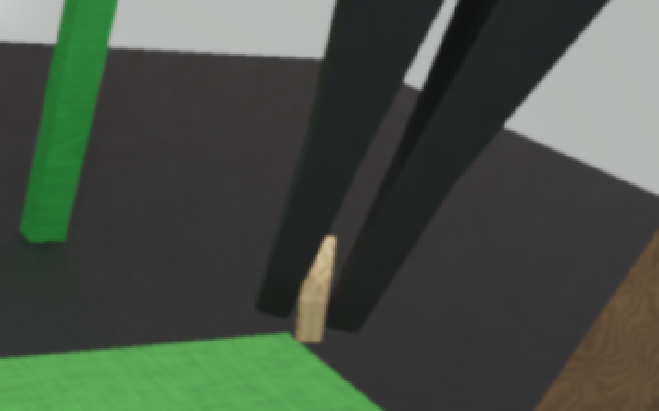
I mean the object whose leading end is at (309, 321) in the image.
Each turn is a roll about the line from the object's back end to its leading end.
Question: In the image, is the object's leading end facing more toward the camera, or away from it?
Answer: toward
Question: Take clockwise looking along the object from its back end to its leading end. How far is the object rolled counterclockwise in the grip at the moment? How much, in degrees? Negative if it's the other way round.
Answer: -17
